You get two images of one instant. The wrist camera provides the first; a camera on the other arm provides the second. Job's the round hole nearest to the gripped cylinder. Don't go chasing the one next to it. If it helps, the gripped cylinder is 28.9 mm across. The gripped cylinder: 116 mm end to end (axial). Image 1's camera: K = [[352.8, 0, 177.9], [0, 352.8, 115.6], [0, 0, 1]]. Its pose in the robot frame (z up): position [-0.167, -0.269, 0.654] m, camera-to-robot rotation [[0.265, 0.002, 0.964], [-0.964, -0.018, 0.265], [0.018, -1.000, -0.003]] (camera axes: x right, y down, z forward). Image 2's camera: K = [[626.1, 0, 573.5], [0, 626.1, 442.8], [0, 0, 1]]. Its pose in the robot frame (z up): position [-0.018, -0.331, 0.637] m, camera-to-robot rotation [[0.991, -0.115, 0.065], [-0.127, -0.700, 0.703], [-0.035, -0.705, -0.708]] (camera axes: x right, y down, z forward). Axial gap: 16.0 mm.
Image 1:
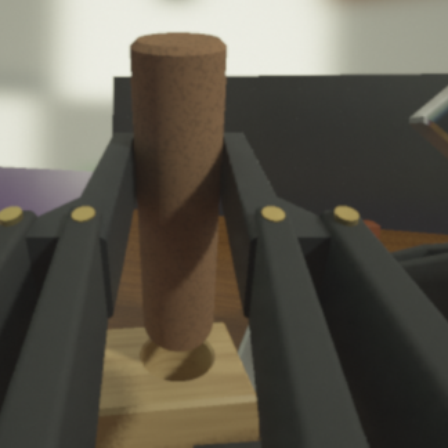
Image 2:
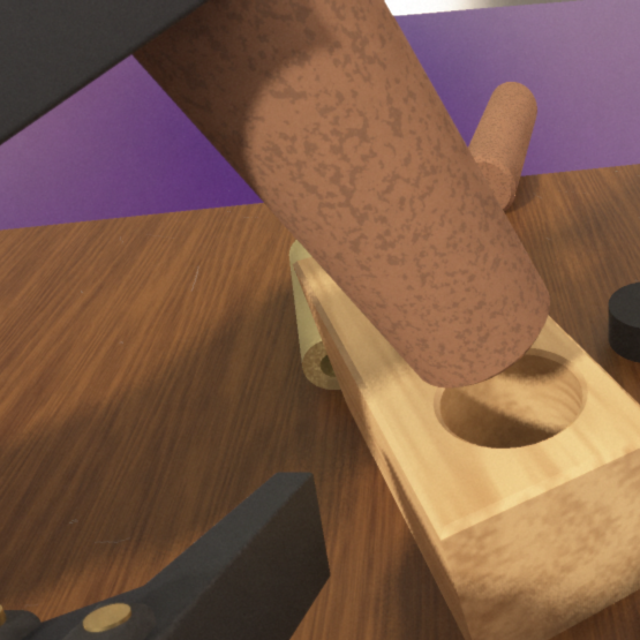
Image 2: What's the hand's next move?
Swing the gripped cylinder's tail end 22° to the right and 4° away from the viewer, pivoting on its leading end. Shift the gripped cylinder 3 mm to the right and 1 mm away from the viewer. Then guide it straight in.
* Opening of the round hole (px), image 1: [177, 353]
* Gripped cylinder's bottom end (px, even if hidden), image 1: [178, 320]
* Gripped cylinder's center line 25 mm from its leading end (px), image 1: [178, 275]
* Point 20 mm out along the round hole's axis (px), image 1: [178, 306]
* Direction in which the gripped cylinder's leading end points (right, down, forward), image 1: [0.00, 0.93, 0.38]
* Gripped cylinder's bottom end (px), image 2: [484, 334]
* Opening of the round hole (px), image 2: [510, 393]
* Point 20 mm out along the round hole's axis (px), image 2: [499, 311]
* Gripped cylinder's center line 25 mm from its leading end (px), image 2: [407, 226]
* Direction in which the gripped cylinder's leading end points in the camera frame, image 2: [0.38, 0.55, 0.74]
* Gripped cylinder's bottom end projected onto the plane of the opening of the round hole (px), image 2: [495, 398]
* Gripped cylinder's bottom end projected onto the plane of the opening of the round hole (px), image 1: [177, 359]

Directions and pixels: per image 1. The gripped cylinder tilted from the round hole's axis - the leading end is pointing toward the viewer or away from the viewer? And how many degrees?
22° away

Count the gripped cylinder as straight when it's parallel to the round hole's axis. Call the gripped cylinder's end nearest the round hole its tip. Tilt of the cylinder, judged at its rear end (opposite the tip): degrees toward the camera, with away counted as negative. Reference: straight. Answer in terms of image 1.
22°
